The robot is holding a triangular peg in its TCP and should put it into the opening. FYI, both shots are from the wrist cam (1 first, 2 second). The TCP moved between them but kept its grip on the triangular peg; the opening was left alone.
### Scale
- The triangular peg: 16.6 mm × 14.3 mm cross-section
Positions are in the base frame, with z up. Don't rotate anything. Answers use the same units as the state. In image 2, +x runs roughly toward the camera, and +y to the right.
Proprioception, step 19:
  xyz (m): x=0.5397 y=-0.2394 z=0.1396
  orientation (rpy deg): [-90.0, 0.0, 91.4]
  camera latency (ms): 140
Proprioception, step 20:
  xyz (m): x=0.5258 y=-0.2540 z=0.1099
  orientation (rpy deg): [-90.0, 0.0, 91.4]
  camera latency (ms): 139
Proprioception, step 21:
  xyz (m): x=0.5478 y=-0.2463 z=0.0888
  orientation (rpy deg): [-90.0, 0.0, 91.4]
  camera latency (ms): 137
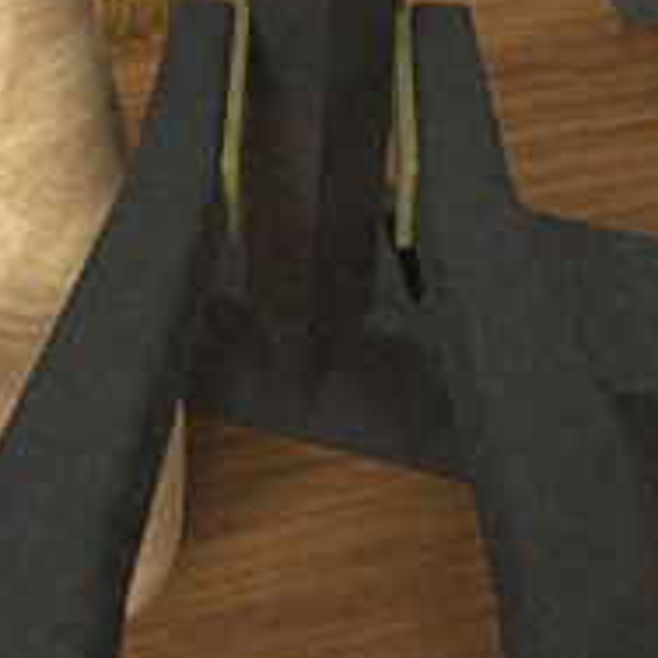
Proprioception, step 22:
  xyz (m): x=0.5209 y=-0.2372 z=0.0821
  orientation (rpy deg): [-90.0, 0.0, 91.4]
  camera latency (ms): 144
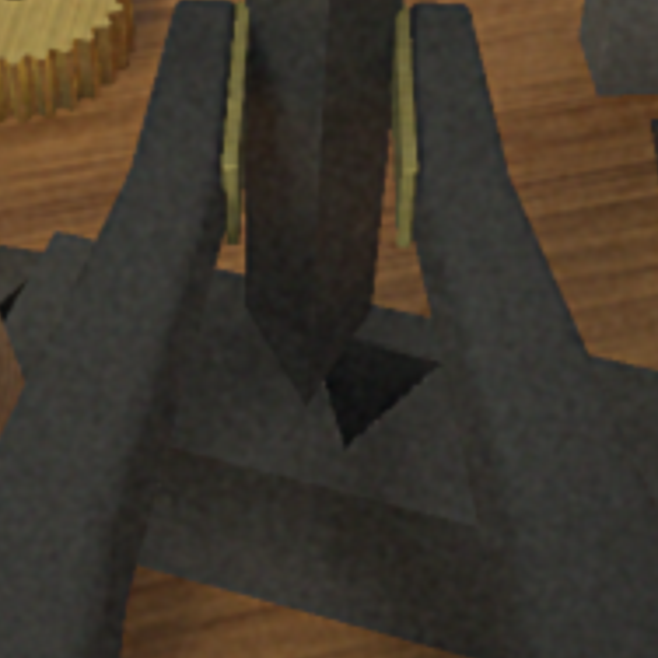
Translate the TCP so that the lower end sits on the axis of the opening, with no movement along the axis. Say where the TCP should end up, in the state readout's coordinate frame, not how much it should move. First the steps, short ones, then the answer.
Now at x=0.5209 y=-0.2372 z=0.0821
Move by x=0.0035 y=0.0075 z=0.0000
x: 0.5209 + 0.0035 = 0.5244
y: -0.2372 + 0.0075 = -0.2297
z: 0.0821 + 0.0000 = 0.0821
Final answer: x=0.5244 y=-0.2297 z=0.0821
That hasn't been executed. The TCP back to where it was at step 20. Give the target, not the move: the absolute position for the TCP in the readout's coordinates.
x=0.5258 y=-0.2540 z=0.1099
